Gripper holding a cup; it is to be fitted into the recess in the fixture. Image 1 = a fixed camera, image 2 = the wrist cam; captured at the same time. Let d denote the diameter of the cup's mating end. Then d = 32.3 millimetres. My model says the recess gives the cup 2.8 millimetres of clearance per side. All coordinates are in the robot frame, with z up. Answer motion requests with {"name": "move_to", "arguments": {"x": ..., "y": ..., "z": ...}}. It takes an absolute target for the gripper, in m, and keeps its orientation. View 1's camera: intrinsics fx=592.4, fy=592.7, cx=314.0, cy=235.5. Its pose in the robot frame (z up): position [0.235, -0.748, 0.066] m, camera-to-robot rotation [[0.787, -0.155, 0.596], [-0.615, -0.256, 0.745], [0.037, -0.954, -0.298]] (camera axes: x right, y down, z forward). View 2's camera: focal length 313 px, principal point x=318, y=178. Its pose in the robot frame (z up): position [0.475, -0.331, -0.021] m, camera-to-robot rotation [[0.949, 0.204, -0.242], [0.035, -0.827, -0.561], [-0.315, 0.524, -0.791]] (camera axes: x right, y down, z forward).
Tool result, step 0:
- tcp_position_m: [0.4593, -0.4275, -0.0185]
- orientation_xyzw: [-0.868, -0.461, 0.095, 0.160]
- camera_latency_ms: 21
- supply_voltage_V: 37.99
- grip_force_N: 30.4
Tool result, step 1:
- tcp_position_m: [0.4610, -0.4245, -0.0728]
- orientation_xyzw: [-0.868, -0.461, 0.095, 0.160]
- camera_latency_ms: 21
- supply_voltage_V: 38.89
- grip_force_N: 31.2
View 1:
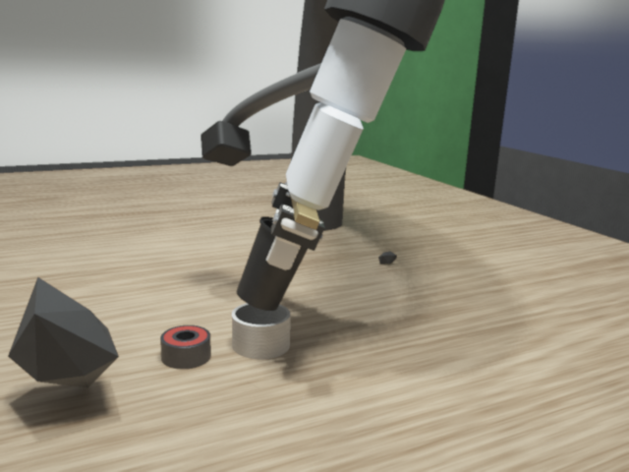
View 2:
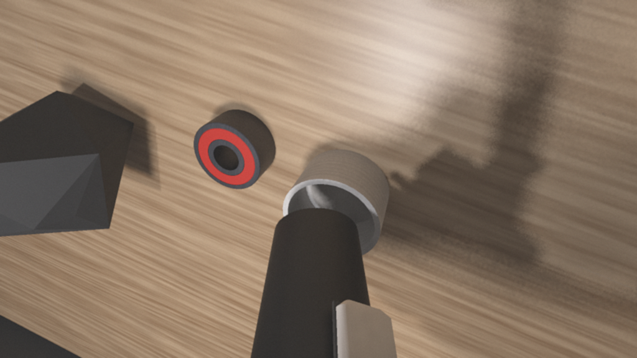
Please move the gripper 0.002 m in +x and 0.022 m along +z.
{"name": "move_to", "arguments": {"x": 0.4630, "y": -0.4245, "z": -0.0508}}
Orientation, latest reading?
[-0.868, -0.461, 0.095, 0.160]
